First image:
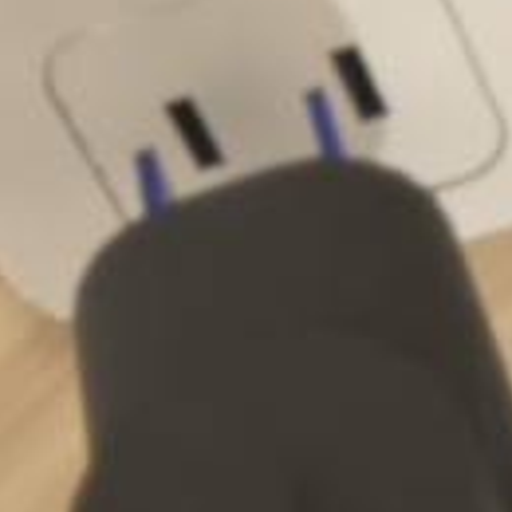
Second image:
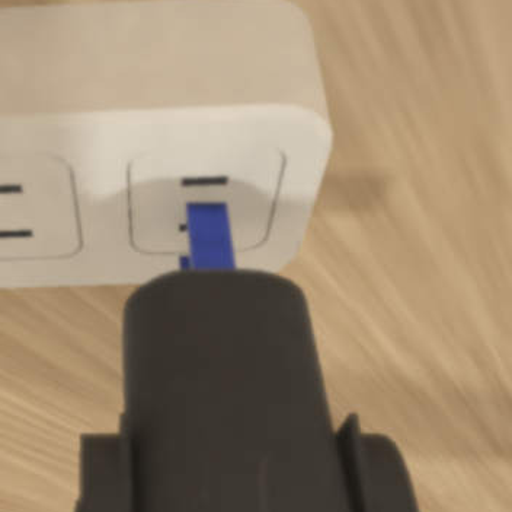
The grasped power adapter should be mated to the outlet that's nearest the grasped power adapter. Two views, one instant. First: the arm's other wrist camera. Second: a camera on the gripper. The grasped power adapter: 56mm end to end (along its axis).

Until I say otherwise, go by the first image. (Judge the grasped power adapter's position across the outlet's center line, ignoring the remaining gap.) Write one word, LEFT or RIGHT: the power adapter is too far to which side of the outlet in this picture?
LEFT
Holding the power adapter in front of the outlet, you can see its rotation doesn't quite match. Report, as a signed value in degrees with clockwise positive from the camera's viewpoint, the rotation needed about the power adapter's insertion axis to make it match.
-4 degrees
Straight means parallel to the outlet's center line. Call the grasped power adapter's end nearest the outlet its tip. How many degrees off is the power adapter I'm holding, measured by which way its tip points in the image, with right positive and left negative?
-8°
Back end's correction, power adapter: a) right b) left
b
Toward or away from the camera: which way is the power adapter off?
Away from the camera
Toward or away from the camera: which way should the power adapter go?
Toward the camera
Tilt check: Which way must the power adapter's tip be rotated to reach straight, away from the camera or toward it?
The tip must be rotated 3° toward the camera.
